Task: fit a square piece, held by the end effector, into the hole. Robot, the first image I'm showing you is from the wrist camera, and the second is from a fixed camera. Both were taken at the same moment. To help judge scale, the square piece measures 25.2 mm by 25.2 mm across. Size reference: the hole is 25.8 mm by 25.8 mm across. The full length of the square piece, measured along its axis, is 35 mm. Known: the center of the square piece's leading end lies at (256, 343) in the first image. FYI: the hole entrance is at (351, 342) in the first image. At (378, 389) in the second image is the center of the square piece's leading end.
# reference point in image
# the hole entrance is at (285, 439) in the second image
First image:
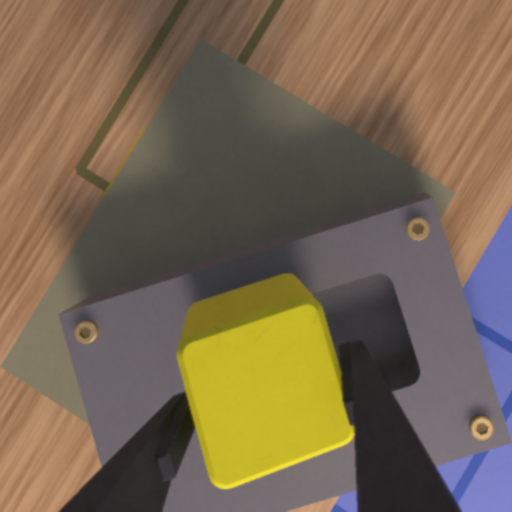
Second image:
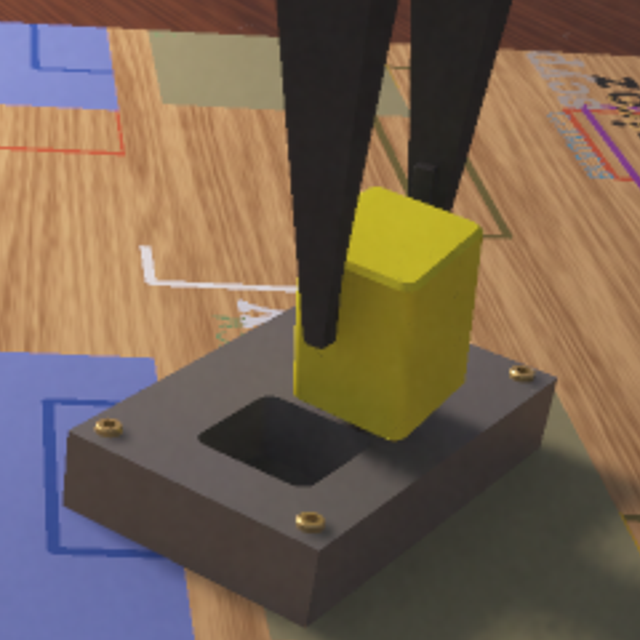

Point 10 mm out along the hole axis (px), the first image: (351, 356)
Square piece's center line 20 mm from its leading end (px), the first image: (262, 368)
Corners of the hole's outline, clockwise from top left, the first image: (280, 303), (388, 270), (424, 381), (314, 415)
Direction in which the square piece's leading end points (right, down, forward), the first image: [-0.15, 0.12, 0.98]
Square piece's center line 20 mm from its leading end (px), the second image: (385, 303)
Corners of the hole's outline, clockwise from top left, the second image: (190, 438), (268, 392), (379, 440), (304, 491)
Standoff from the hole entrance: 6.5 mm
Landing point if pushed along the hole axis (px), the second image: (373, 418)
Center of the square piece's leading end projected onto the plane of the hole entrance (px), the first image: (260, 335)
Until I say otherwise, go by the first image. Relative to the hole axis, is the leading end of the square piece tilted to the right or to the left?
Left
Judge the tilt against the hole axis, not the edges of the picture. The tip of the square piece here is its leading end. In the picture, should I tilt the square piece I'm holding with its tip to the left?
No
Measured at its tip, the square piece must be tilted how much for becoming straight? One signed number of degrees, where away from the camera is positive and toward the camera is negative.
-6°
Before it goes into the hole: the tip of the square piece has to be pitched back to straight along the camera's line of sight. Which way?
Toward the lens
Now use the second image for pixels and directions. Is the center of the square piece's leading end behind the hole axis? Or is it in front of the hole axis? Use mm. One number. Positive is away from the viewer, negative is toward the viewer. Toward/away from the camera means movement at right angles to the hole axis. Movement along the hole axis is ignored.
13.5
